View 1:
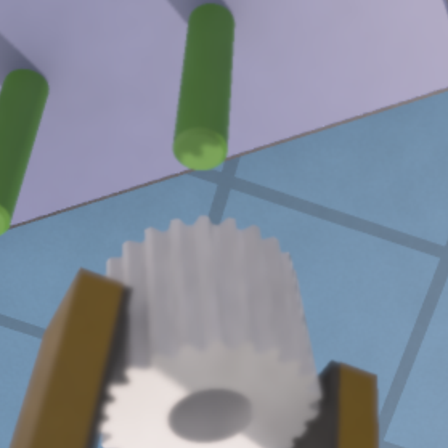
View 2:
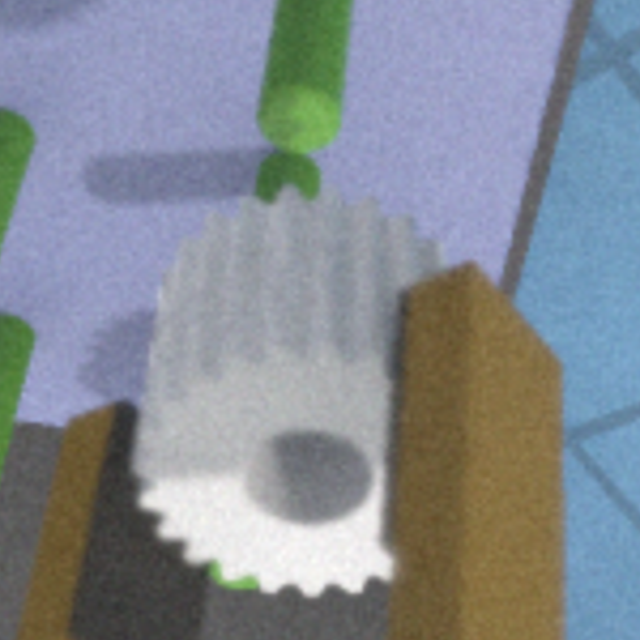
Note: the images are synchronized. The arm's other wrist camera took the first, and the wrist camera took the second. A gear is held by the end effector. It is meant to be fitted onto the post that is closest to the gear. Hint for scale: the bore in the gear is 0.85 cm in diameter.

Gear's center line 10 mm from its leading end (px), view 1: (205, 359)
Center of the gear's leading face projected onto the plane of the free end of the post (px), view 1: (208, 168)
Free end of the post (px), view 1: (199, 152)
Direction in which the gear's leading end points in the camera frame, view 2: [-0.06, -0.49, 0.87]
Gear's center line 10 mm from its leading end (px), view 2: (309, 405)
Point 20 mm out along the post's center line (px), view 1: (189, 267)
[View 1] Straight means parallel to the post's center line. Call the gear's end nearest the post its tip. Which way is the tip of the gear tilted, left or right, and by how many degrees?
Left, 7 degrees
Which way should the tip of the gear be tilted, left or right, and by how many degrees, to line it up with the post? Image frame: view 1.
Right, 7 degrees
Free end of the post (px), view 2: (298, 124)
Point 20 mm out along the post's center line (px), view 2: (275, 297)
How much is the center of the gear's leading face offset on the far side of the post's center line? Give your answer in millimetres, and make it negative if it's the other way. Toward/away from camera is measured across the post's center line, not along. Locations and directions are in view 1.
2
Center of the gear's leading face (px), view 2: (312, 312)
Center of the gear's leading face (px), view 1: (198, 290)
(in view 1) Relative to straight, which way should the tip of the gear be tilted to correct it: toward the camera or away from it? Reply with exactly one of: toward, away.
toward
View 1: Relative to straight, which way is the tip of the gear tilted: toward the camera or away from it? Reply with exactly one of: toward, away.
away
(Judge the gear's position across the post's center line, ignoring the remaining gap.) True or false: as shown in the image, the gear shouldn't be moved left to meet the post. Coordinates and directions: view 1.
False
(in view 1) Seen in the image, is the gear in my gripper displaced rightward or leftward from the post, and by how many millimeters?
Rightward, 1 mm
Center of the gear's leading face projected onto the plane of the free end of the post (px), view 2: (331, 130)
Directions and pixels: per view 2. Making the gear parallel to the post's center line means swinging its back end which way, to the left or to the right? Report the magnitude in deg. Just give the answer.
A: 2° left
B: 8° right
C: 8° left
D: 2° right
A
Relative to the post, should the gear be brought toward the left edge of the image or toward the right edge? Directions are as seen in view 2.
It should be brought toward the left edge.
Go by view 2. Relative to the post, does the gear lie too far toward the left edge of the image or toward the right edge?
It lies too far toward the right edge.
